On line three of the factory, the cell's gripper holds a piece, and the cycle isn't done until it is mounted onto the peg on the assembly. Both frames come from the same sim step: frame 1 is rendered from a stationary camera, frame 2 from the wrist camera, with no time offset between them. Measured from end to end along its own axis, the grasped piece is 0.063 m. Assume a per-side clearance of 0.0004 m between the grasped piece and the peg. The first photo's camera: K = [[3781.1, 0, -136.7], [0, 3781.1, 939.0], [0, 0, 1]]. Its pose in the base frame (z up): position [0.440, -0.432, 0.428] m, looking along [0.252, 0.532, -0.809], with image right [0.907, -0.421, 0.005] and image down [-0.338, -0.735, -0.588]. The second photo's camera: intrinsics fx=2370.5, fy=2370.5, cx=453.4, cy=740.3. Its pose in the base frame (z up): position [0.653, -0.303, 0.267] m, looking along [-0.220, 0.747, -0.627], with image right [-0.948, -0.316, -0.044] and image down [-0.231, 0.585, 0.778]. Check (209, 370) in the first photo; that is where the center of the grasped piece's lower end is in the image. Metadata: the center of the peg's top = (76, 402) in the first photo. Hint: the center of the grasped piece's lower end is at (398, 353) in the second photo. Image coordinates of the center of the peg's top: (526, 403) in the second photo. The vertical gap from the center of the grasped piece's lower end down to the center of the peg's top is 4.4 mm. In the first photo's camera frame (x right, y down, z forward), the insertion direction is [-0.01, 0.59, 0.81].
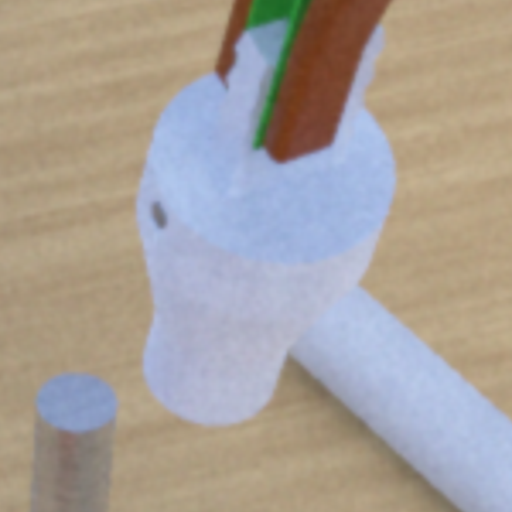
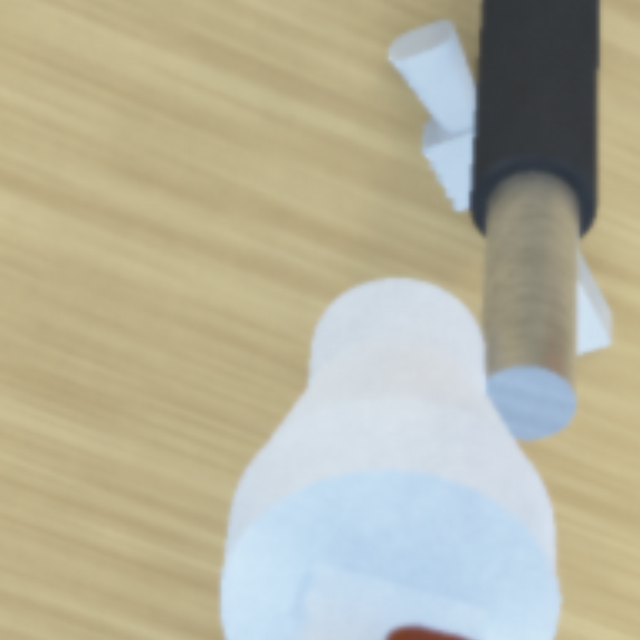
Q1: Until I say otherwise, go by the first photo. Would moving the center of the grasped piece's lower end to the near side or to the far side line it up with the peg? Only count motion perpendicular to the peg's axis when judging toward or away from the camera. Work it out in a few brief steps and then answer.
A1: The first photo: leading end at (209, 370), peg at (76, 402)
The second photo: leading end at (398, 353), peg at (526, 403)
Let g be the gap along the axis, d the offset away from the first photo's camera, and s the offset to the right in the first photo
s ≈ 15.6 mm
In the first photo it looks 4.8 mm out along the axis: 0.7 g + 0.72 d - 0.02 s = 4.8
In the second photo it looks -12.3 mm across the axis (right is positive): -0.76 d - 0.65 s = -12.3
Solving: g = 4.4 mm, d = 2.8 mm
So: near side
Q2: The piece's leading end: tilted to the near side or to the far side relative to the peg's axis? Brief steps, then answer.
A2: If it were straight, the piece would be seen about 45° from end-on
It's seen about 37° from end-on
Its tail end leans 45 - 37 = 8° to the near side, so its leading end points to the far side
So: far side
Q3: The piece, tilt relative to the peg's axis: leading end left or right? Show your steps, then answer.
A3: Leading end at (209, 370)
30 mm back along its center line: (256, 218)
If it were straight, that would be at (229, 185)
The difference has a component of 29.3 px right
At about 8.75 px/mm, that's 29.3 / 8.75 = 3.3 mm
Its tail end leans asin(3.3 / 30) = 6° that way, so its leading end points left
So: left
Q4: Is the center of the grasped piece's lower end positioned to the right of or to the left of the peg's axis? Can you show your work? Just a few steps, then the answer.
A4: Leading end at (209, 370), peg at (76, 402)
Gap along the axis ≈ 4.4 mm
Pushed straight on, it lands at (206, 396)
Its miss has a component of 128.3 px right
Scale that way ≈ 8.2 px/mm
Offset = 128.3 / 8.2 = 15.6 mm
So: right
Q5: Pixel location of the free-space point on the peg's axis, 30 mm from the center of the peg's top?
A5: (90, 219)
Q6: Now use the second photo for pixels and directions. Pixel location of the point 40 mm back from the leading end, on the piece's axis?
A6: (389, 610)
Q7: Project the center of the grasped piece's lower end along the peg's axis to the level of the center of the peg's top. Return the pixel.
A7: (400, 321)
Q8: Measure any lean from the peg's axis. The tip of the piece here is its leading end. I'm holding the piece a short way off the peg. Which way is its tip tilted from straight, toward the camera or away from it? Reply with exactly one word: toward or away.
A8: away
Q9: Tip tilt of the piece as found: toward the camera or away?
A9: As found, the tip is tilted 11° away from the camera.
